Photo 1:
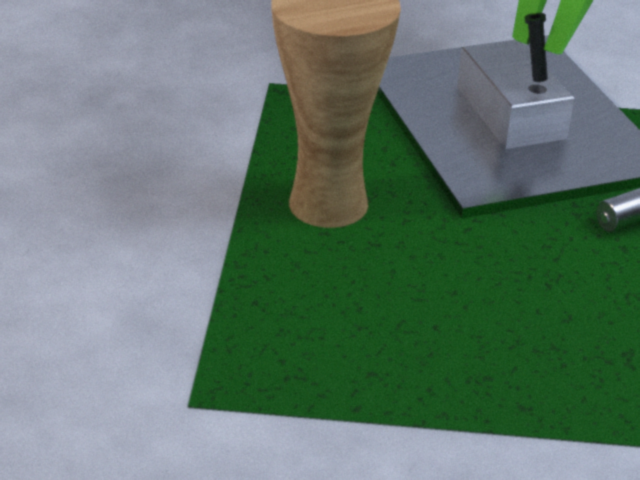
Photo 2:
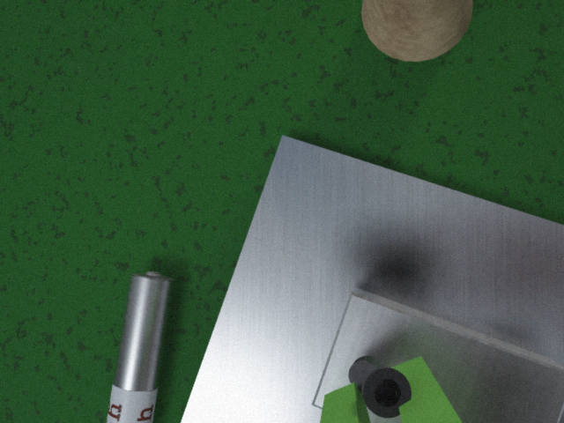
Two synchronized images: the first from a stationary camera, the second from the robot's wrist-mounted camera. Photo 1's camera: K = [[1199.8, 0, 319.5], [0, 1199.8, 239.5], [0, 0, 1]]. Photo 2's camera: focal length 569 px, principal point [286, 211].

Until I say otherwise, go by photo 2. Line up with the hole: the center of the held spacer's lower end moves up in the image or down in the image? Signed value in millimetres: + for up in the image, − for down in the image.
-0.5
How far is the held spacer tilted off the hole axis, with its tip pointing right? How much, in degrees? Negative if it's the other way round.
-12
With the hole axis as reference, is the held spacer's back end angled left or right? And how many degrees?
12 degrees right
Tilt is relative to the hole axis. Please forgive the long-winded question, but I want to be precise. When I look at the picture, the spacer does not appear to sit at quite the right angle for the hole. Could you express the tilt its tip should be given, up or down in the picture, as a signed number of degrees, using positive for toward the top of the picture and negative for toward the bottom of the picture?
+5°
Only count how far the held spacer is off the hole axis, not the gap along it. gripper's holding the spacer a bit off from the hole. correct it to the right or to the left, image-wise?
to the right
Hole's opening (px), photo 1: [537, 89]
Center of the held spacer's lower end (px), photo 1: [540, 78]
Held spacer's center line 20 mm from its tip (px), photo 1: [537, 39]
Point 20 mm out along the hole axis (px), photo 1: [543, 51]
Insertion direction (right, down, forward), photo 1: [-0.02, 0.79, 0.61]
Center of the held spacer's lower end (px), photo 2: [362, 375]
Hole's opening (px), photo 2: [367, 372]
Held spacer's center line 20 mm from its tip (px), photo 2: [377, 385]
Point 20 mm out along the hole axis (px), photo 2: [364, 389]
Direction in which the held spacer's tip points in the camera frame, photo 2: [-0.03, 0.17, 0.99]
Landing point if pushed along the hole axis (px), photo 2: [363, 370]
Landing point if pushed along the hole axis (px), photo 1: [538, 90]
